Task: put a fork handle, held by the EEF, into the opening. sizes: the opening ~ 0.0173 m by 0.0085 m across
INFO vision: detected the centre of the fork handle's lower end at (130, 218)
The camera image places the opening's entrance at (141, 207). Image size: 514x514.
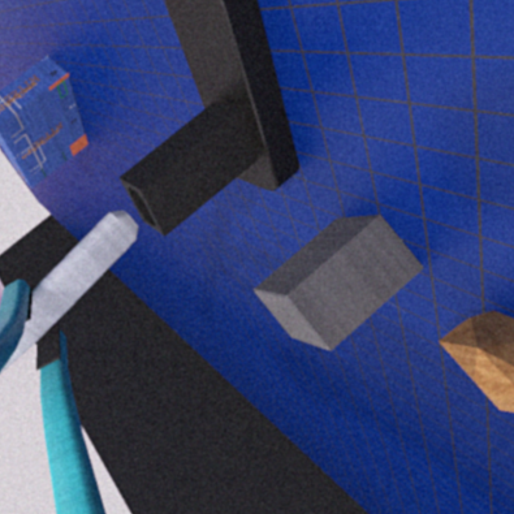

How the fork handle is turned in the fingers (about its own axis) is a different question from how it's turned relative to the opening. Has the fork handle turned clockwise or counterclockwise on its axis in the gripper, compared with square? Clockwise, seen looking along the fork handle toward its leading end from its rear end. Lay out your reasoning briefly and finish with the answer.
Across its leading end, its midline runs from (123, 210) to (136, 225)
Square in the fingers, that would run from (122, 209) to (138, 227)
So it's rolled about 17° clockwise
Final answer: Clockwise
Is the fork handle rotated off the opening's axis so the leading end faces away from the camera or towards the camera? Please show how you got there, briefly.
If it were straight, the fork handle would be seen about 78° from end-on
It's seen about 83° from end-on
Its rear end leans 83 - 78 = 5° away from the camera, so its leading end points towards the camera
Final answer: Towards
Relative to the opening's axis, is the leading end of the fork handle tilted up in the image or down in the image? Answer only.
Up
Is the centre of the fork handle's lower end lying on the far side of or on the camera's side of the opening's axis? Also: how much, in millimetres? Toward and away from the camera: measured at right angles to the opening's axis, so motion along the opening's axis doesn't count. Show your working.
Leading end at (130, 218), opening at (141, 207)
Gap along the axis ≈ 3.0 mm
Pushed straight in, it lands at (136, 213)
Its miss has a component of 7.7 px away from the camera
Scale that way ≈ 0.7 px/mm
Offset = 7.7 / 0.7 = 11.0 mm
Final answer: 11.0 mm to the far side
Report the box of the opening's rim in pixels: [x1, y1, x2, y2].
[128, 187, 155, 225]
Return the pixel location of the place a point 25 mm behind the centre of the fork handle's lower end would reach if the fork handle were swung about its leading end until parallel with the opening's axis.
(76, 262)
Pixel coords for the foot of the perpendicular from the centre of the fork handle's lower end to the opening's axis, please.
(134, 212)
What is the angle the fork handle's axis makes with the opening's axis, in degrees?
8
